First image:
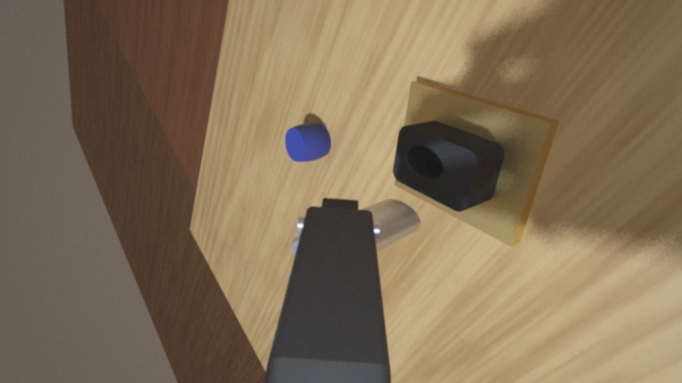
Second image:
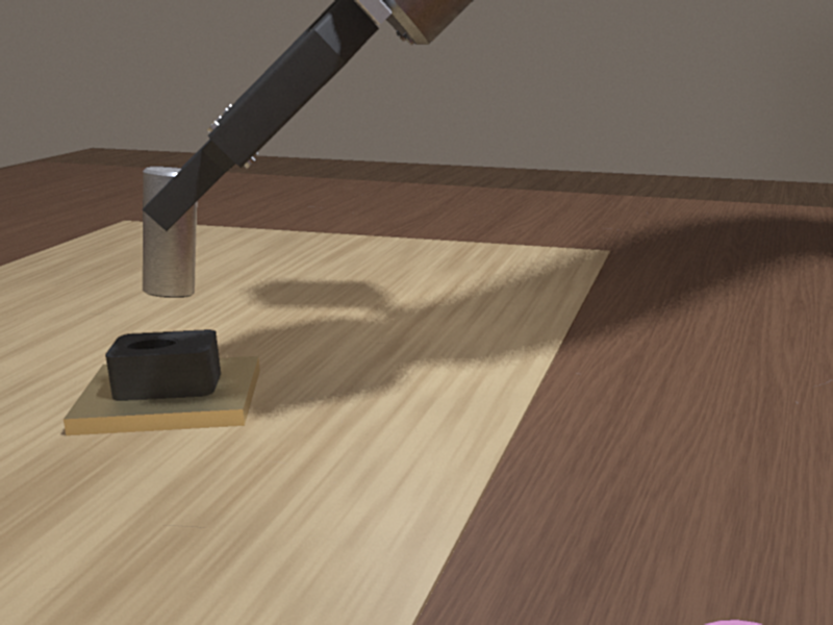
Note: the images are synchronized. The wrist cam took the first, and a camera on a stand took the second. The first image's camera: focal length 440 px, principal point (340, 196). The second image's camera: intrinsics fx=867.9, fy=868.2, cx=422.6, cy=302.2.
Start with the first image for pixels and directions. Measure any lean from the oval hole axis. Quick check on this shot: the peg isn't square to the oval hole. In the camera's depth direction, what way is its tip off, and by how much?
Away from the camera, 7°

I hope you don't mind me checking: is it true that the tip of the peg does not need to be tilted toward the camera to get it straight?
No

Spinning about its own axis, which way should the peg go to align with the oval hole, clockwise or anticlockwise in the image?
It should go clockwise.

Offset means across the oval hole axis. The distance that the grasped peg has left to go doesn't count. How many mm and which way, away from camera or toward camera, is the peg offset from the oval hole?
3.2 mm toward the camera.

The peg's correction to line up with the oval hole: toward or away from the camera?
Away

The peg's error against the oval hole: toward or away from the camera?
Toward

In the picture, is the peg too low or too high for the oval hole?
It's too low in the picture.

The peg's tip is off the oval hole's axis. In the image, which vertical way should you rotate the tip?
Down

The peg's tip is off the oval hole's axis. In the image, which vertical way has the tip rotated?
Up
